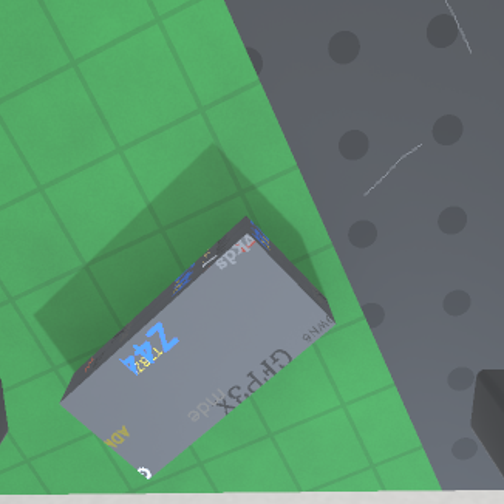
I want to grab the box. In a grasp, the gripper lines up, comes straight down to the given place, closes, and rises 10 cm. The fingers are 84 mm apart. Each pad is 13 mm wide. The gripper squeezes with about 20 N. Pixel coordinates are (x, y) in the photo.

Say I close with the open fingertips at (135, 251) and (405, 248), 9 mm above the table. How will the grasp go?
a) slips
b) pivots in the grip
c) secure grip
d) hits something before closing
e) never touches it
a
